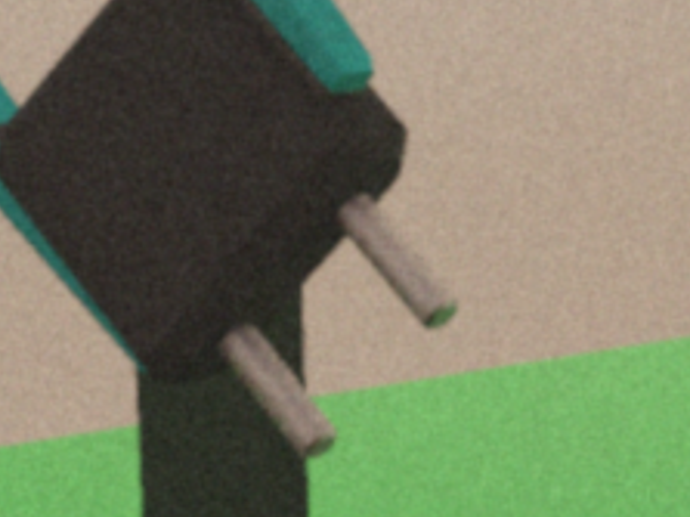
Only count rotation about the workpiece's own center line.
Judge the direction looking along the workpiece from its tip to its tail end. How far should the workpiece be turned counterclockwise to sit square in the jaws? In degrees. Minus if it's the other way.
16.9
